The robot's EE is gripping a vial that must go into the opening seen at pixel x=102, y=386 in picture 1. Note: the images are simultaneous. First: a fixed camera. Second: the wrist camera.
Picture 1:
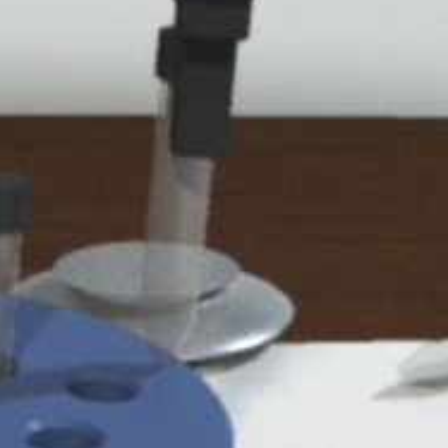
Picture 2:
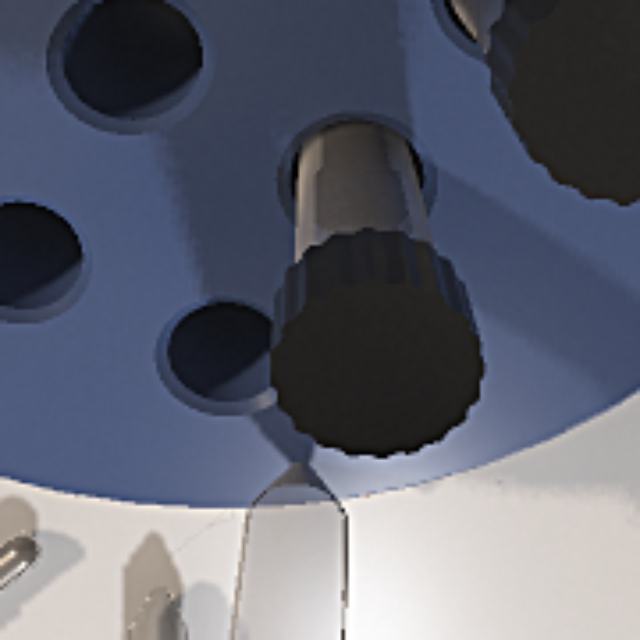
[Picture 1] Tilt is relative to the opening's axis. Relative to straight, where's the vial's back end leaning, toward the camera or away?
It's leaning toward the camera.
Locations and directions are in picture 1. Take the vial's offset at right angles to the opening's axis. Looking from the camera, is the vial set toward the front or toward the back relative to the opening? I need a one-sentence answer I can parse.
It is set toward the back.
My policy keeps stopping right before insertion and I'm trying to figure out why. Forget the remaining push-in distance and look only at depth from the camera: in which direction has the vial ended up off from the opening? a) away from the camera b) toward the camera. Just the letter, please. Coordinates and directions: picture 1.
a
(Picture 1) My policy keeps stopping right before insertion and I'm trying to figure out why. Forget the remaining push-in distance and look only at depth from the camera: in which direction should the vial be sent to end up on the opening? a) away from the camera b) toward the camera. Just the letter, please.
b
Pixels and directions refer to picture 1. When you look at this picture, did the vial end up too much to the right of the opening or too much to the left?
right
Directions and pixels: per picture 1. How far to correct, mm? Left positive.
13.1 mm
